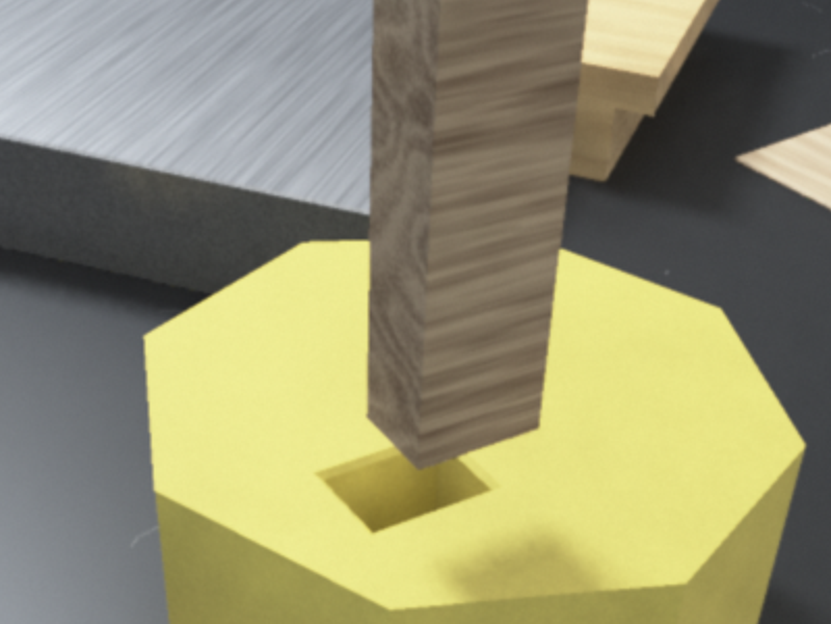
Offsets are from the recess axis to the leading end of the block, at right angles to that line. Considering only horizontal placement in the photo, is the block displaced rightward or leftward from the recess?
It's displaced rightward.
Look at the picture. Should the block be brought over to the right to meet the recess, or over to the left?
left
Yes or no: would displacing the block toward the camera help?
No
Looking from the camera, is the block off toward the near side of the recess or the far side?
Near side
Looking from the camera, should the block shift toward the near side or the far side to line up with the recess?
Far side
